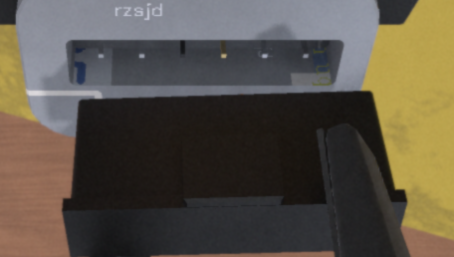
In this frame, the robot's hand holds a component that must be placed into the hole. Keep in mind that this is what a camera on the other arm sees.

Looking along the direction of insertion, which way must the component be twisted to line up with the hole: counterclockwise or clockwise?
clockwise
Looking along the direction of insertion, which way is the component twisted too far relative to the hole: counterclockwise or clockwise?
counterclockwise
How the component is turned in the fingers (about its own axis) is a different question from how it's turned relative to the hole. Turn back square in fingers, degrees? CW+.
-31°
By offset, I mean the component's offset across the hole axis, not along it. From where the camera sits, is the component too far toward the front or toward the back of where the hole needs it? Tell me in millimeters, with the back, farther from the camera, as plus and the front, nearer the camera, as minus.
-2 mm
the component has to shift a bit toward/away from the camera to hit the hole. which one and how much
away, 2 mm
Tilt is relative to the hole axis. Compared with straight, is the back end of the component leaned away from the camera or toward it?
Toward the camera
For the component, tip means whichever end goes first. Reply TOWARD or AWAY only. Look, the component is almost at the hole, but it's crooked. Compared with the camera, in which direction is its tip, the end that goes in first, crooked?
AWAY
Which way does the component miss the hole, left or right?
right
